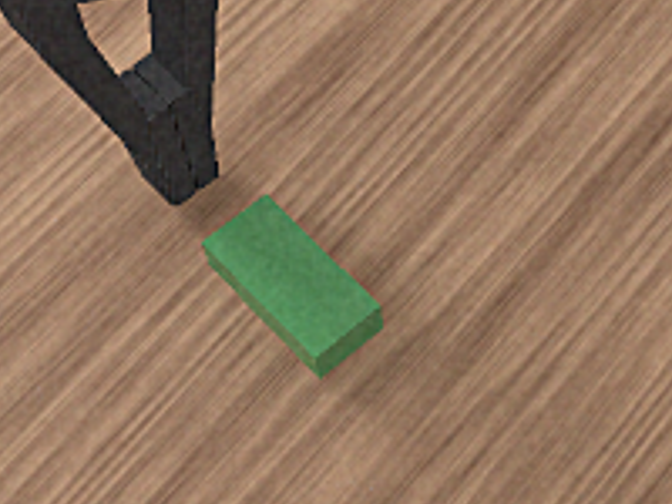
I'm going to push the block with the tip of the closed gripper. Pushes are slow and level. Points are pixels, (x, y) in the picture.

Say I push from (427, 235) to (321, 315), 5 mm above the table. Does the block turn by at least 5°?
Yes
